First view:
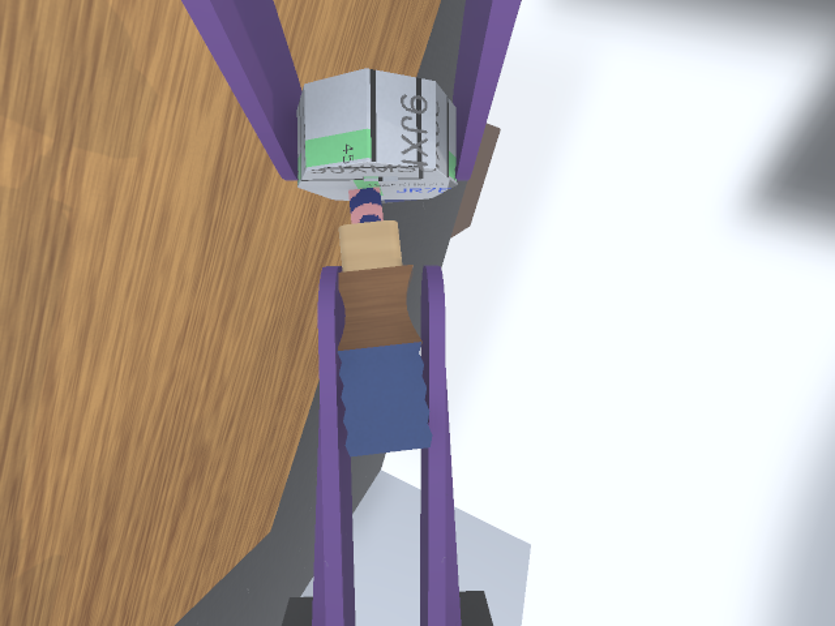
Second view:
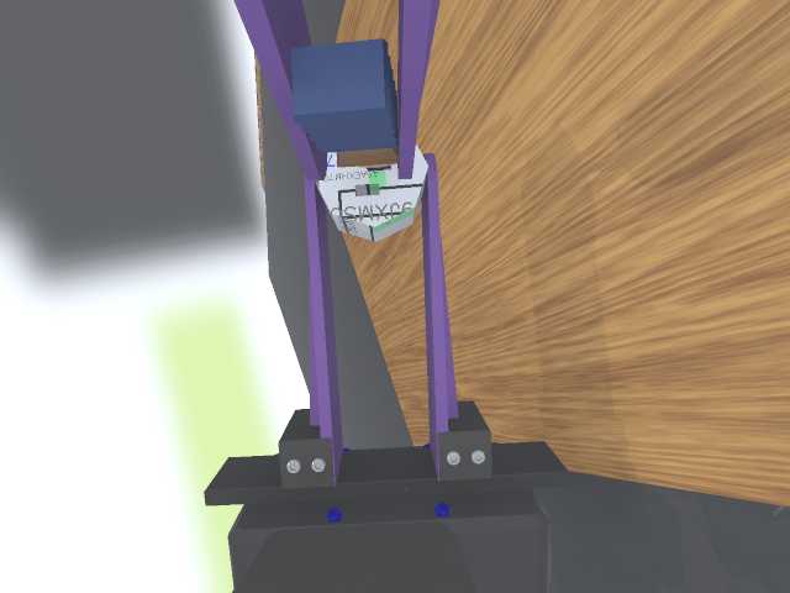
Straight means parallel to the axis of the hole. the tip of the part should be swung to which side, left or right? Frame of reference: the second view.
left
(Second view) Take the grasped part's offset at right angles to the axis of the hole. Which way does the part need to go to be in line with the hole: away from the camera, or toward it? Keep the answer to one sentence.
It needs to go toward the camera.
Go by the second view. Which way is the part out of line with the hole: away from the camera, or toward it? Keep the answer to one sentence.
It is out of line away from the camera.
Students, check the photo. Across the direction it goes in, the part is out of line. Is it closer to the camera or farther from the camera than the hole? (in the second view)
Farther
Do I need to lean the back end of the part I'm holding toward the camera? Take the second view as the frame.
No.
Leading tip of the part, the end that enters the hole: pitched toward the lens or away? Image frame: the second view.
Away
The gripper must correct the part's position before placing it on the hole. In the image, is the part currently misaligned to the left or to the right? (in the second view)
To the right
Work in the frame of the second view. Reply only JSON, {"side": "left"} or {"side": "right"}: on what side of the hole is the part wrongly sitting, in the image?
{"side": "right"}
